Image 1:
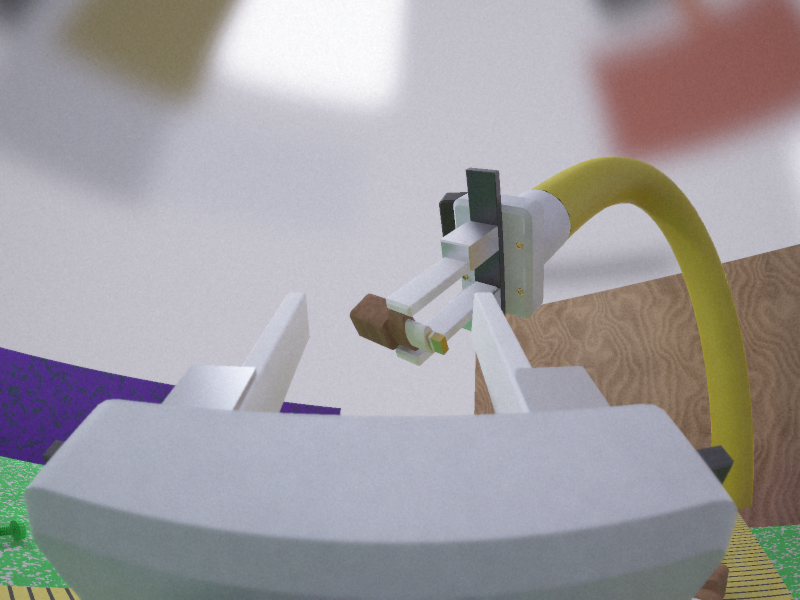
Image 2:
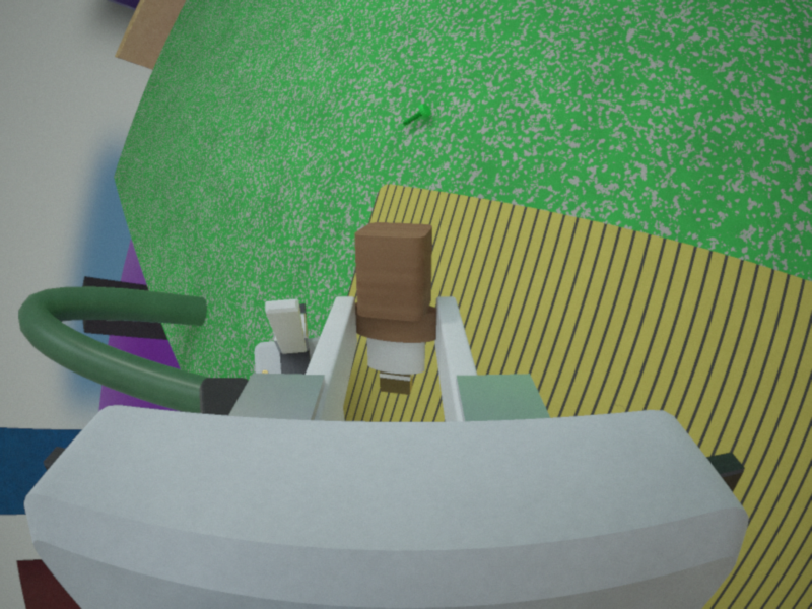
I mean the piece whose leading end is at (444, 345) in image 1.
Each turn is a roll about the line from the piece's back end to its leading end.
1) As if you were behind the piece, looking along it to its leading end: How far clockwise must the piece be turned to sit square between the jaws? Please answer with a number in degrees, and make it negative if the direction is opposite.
-13
